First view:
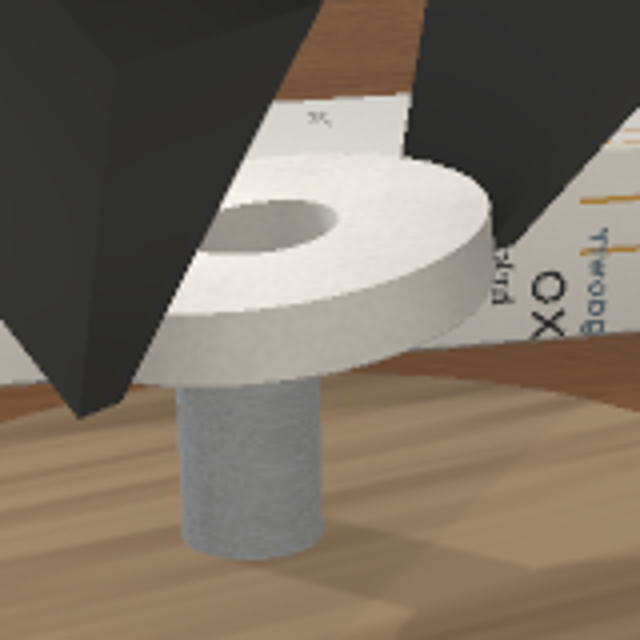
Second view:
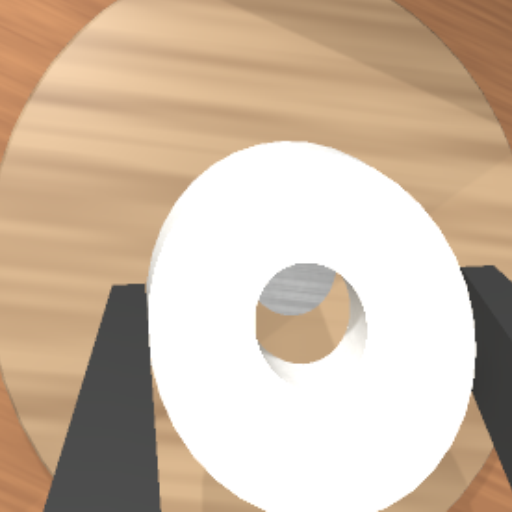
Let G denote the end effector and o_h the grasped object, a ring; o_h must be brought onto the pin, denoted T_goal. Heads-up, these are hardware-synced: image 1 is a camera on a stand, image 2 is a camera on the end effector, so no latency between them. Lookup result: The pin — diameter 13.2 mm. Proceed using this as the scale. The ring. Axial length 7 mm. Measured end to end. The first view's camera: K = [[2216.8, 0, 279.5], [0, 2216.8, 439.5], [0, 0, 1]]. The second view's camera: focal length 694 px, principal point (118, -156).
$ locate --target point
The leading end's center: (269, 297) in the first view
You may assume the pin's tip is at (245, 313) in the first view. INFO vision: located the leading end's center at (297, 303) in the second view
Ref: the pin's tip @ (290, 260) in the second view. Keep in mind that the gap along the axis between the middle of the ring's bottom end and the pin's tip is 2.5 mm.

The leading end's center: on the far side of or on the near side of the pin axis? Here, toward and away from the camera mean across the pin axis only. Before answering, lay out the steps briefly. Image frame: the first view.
The first view: leading end at (269, 297), pin at (245, 313)
The second view: leading end at (297, 303), pin at (290, 260)
Let g be the gap along the axis, d the offset away from the first view's camera, and s the offset to the right in the first view
s ≈ 2.2 mm
In the first view it looks 1.3 mm out along the axis: 0.96 g + 0.29 d = 1.3
In the second view it looks 3.3 mm across the axis (down is positive): -0.99 d - 0.14 s = 3.3
Solving: g = 2.5 mm, d = -3.6 mm
Final answer: Near side
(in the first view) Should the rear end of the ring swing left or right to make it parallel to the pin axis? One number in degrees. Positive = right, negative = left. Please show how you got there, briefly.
Leading end at (269, 297)
10 mm back along its center line: (255, 189)
If it were straight, that would be at (266, 186)
The difference has a component of 11.4 px left
At about 11.56 px/mm, that's 11.4 / 11.56 = 1.0 mm
Its rear end leans asin(1.0 / 10) = 6° that way, so its leading end points right
Final answer: 6
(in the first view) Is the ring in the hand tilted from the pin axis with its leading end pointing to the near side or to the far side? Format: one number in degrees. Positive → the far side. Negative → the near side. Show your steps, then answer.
If it were straight, the ring would be seen about 73° from end-on
It's seen about 69° from end-on
Its rear end leans 73 - 69 = 4° to the near side, so its leading end points to the far side
Final answer: 4
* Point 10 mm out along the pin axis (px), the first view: (242, 205)
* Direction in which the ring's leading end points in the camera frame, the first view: [0.12, 0.90, 0.41]
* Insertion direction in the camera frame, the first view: [0.03, 0.94, 0.35]
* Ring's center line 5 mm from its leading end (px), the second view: (307, 319)
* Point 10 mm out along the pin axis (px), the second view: (319, 287)
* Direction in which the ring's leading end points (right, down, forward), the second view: [0.00, 0.24, 0.97]
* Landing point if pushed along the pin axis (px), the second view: (290, 296)
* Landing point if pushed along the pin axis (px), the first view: (270, 324)
